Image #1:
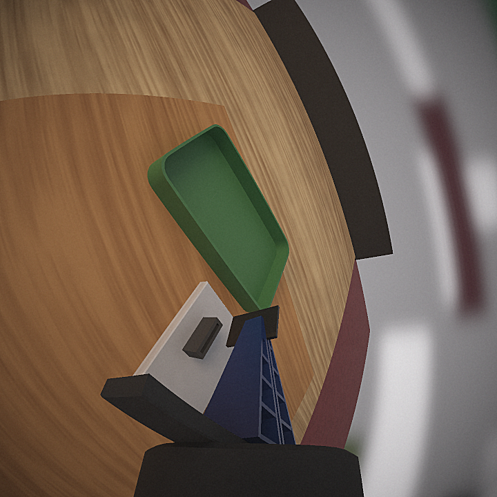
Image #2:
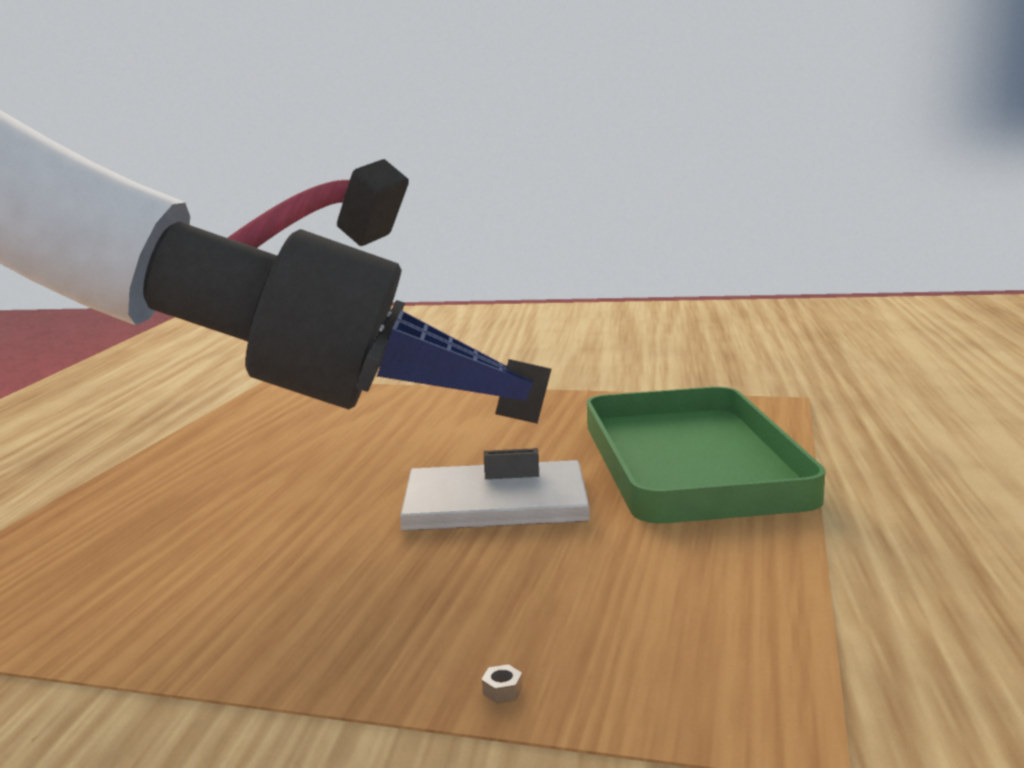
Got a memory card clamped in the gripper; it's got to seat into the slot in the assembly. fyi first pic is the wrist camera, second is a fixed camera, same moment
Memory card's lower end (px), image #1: x=230, y=331
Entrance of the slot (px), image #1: x=210, y=338
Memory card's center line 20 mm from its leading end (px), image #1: x=259, y=325
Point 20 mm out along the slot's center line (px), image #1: x=233, y=340
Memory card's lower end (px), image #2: x=516, y=418
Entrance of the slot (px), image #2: x=510, y=452
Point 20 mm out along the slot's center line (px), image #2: x=509, y=417
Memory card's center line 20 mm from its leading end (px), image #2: x=524, y=384
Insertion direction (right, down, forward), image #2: [0.05, 0.96, 0.29]
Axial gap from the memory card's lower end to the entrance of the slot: 17.8 mm
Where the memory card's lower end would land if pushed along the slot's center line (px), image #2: x=517, y=449
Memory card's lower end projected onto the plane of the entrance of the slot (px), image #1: x=209, y=330
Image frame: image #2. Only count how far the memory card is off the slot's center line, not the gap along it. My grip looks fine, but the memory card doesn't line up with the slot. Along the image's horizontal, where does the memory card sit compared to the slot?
To the right of it.
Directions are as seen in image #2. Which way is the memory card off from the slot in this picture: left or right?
right
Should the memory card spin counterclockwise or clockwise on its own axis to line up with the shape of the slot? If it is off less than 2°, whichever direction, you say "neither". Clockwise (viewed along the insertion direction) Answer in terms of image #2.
neither
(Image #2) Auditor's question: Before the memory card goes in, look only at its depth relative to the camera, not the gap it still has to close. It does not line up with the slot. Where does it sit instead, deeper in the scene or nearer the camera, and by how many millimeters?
Deeper in the scene, 3.7 mm
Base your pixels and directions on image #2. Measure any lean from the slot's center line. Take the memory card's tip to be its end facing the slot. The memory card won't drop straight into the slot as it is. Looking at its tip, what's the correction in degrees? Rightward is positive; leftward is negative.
+16°
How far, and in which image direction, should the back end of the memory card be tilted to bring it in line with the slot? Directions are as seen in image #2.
16° to the left
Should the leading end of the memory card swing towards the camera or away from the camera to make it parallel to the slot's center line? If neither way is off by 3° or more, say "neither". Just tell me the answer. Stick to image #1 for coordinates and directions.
Away
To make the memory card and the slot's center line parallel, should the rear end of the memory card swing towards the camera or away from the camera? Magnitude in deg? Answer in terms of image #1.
9° towards
